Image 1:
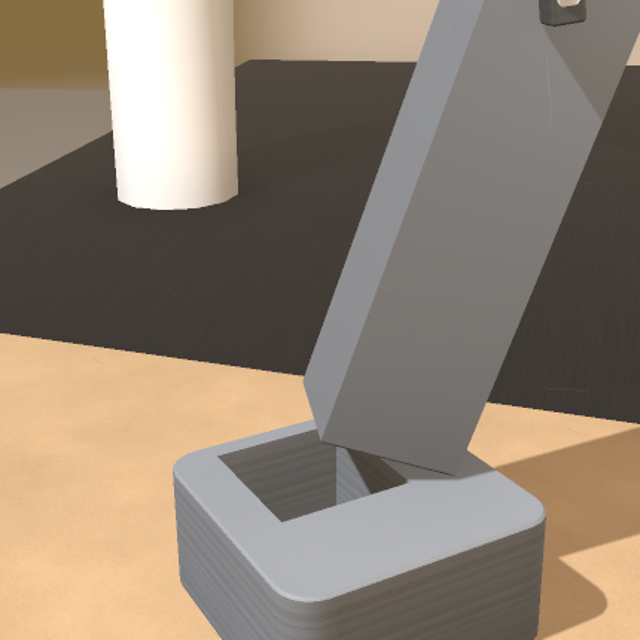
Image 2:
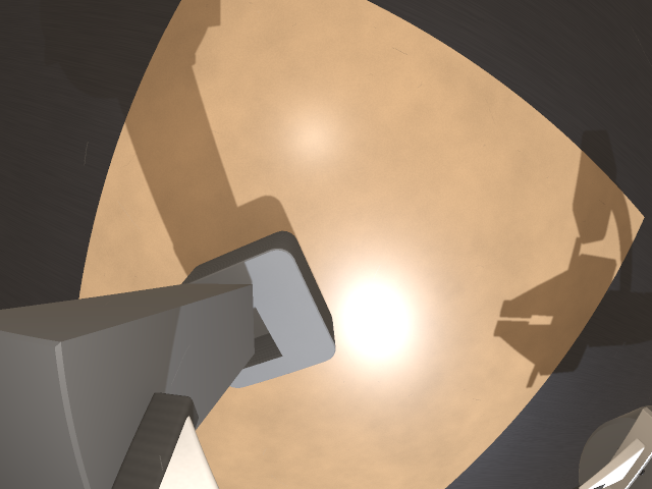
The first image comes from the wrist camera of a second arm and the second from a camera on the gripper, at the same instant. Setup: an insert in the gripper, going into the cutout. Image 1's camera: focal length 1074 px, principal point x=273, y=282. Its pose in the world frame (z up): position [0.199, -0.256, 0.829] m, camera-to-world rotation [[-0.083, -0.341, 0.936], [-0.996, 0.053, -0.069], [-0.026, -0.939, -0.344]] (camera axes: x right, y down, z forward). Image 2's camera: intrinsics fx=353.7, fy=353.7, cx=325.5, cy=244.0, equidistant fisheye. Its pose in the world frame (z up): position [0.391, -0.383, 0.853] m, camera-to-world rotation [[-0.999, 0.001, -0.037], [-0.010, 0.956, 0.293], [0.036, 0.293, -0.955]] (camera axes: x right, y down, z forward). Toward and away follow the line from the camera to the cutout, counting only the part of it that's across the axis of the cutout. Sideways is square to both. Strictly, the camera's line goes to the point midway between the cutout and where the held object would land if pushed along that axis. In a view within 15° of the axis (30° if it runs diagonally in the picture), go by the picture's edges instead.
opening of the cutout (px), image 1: x=311, y=468
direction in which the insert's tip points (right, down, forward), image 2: [-0.01, 0.05, 1.00]

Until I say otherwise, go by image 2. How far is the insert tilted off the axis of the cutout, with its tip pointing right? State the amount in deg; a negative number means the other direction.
10

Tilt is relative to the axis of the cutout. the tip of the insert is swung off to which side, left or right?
right
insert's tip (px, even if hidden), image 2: x=220, y=318
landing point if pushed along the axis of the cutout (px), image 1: x=374, y=450
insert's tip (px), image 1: x=374, y=428
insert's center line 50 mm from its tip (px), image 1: x=445, y=245
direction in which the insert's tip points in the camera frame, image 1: [-0.31, 0.91, 0.27]
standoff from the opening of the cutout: 6.2 mm

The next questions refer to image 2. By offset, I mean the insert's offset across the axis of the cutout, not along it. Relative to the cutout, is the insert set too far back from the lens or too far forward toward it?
Too far forward toward the lens, 12.5 mm.

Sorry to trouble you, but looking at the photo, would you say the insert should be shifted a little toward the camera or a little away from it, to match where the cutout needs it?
away

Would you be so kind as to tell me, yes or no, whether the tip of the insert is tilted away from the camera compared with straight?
Yes

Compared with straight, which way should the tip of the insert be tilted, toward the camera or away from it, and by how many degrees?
Toward the camera, 17°
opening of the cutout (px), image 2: x=239, y=340
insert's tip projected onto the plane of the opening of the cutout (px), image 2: x=222, y=312

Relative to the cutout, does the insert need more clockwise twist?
No.

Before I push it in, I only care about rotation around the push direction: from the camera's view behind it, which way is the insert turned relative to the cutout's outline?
Clockwise
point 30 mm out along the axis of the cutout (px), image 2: x=228, y=375
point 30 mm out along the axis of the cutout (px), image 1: x=309, y=357

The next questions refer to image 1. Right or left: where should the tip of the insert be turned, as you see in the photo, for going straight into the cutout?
right

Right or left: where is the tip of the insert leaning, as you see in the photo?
left
